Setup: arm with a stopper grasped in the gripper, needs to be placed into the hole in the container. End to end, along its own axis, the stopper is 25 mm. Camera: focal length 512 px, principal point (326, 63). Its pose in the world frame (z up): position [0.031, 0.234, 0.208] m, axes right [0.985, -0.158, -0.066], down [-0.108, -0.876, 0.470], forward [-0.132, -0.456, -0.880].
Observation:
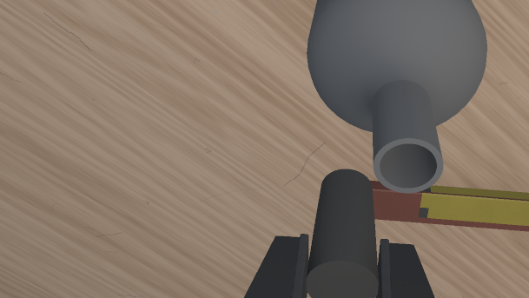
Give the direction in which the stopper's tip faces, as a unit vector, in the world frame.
[0.00, 0.00, -1.00]
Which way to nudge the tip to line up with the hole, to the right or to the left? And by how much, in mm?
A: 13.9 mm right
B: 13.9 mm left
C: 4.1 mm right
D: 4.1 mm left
A
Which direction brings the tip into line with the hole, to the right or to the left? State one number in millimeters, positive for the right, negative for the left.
13.9
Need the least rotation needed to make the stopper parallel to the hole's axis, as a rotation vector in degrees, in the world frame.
[0, 0, 0]
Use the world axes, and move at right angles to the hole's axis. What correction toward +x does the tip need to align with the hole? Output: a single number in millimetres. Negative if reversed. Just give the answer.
13.8
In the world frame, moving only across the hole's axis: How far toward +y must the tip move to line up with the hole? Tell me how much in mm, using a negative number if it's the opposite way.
-1.5
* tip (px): (346, 189)
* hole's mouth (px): (408, 166)
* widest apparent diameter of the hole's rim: 57 px
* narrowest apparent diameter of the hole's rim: 44 px
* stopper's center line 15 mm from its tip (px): (344, 242)
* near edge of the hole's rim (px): (408, 143)
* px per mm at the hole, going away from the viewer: 3.4
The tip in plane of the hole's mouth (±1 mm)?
no
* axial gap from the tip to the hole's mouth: 7.7 mm
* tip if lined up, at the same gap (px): (410, 189)
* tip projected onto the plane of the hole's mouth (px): (347, 166)
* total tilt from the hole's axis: 0 deg
